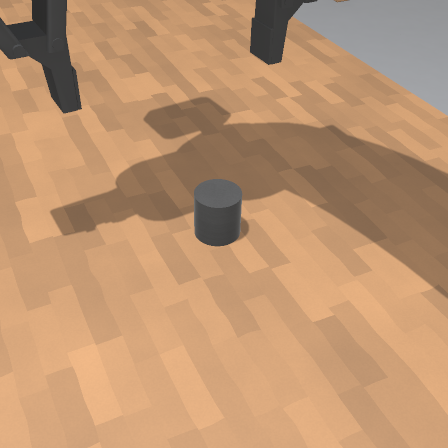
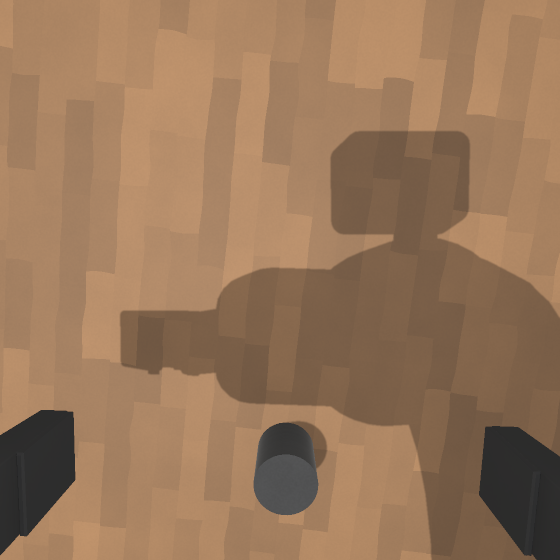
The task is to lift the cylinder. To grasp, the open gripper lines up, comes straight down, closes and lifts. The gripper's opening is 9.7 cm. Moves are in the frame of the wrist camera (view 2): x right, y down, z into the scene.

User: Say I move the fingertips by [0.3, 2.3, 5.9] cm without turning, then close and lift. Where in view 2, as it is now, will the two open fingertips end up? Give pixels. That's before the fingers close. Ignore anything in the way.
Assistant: [162, 439] and [410, 448]

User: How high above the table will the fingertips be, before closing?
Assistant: 1.2 cm

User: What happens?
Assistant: It's held firmly, and lifts cleanly.
